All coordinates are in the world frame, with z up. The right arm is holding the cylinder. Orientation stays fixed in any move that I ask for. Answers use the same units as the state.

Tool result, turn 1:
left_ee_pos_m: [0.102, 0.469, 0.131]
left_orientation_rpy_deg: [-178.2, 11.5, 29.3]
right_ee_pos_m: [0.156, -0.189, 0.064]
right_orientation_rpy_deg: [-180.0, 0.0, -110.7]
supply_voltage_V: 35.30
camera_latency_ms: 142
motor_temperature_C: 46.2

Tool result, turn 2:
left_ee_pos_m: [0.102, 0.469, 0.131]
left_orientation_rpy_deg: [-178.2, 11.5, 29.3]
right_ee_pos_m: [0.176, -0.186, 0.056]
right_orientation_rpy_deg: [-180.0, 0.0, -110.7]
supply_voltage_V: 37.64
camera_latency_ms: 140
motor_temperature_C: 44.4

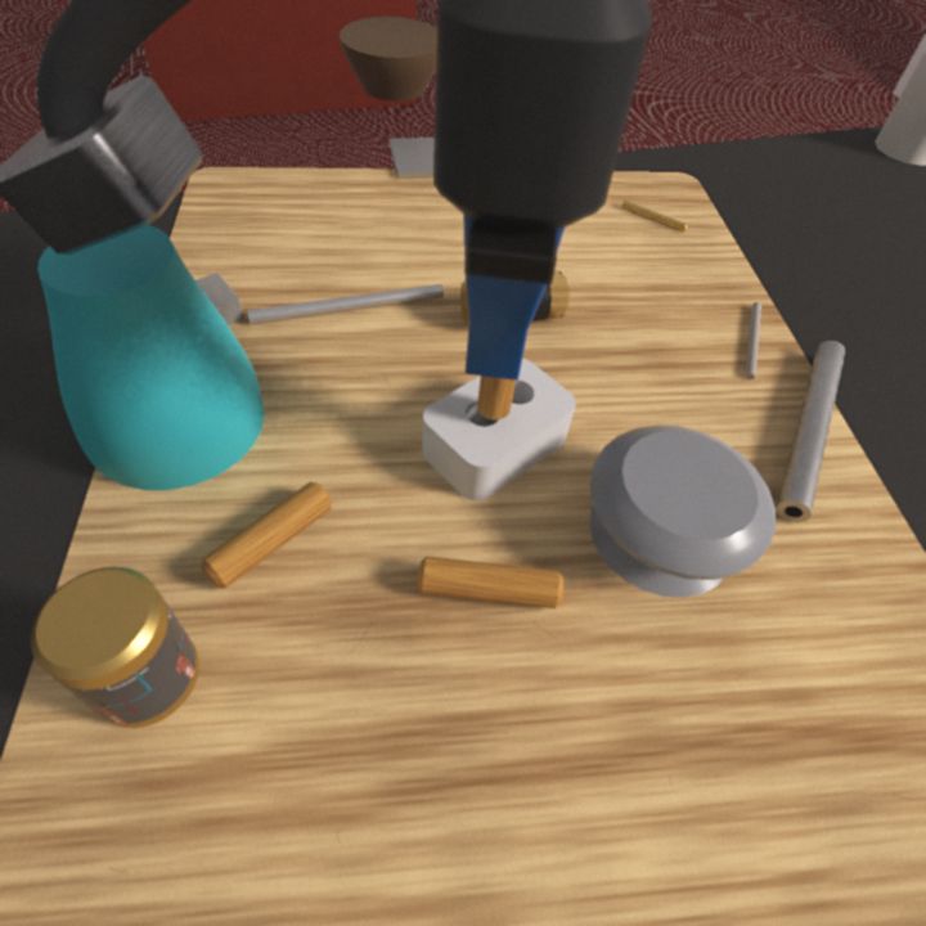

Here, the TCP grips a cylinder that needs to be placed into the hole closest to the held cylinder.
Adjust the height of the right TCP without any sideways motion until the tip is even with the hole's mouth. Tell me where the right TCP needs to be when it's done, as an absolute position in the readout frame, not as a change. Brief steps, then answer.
Now at [0.176, -0.186, 0.056]
Move by [0.000, 0.000, -0.003]
x: 0.176 + 0.000 = 0.176
y: -0.186 + 0.000 = -0.186
z: 0.056 - 0.003 = 0.053
=> [0.176, -0.186, 0.053]

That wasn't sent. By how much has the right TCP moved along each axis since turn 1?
[0.020, 0.003, -0.008]
